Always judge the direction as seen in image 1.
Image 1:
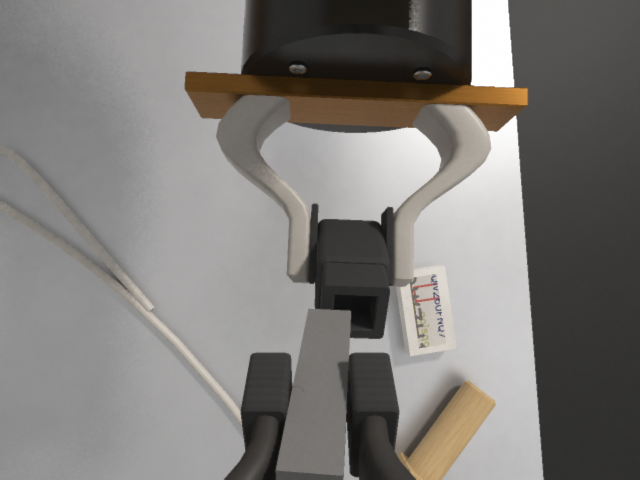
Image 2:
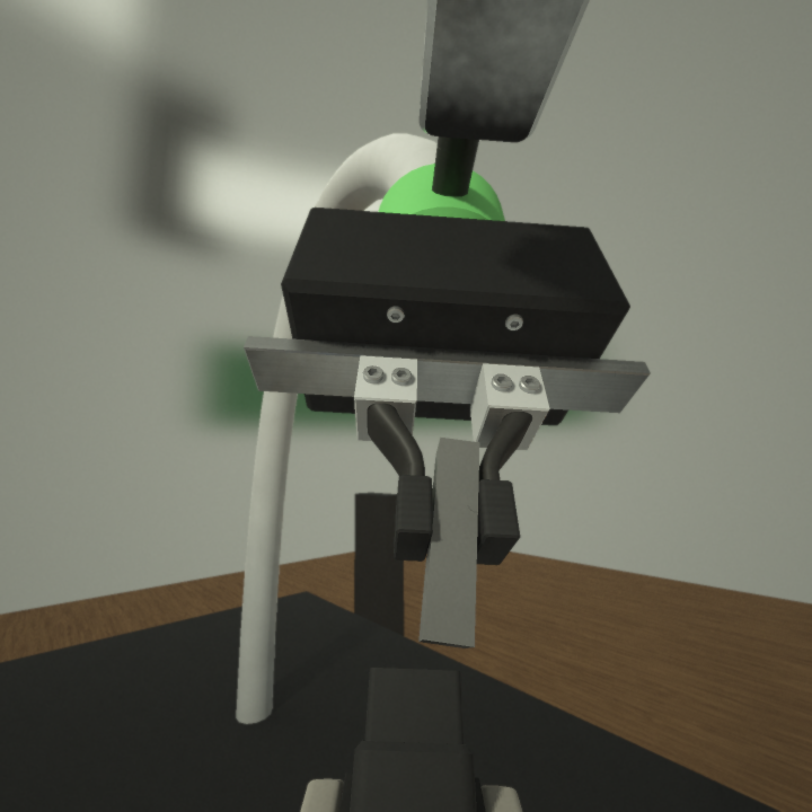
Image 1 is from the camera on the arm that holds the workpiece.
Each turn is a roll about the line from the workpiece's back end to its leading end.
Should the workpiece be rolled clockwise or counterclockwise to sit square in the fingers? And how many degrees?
0°
